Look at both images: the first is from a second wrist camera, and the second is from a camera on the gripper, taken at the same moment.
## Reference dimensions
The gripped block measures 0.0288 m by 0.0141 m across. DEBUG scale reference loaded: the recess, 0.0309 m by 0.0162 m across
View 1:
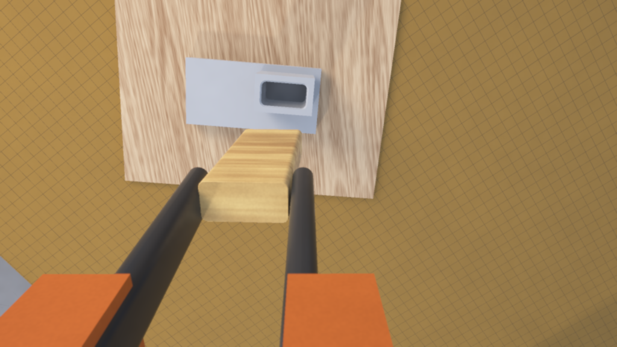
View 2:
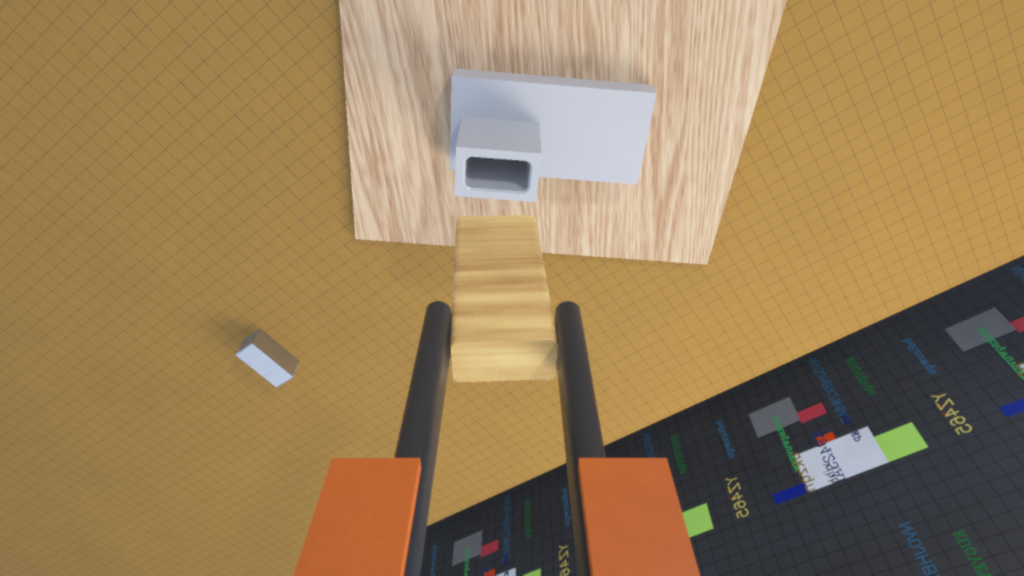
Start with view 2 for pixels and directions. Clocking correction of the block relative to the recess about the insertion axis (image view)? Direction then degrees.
CW 5 deg
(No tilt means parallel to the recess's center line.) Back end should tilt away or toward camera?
away
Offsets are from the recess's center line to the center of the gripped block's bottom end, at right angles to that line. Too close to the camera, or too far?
Too close.
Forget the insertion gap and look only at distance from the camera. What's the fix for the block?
Move it away from the camera.
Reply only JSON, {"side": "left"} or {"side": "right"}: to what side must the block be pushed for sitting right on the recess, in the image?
{"side": "left"}
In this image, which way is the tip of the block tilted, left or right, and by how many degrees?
Left, 3 degrees
